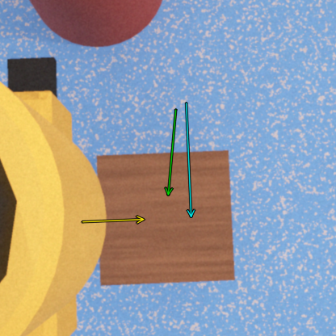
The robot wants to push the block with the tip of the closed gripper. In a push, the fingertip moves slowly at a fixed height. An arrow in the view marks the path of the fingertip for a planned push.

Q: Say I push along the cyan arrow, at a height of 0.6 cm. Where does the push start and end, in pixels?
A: From [186, 102] to [191, 216]

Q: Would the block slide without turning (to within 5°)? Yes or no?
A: No
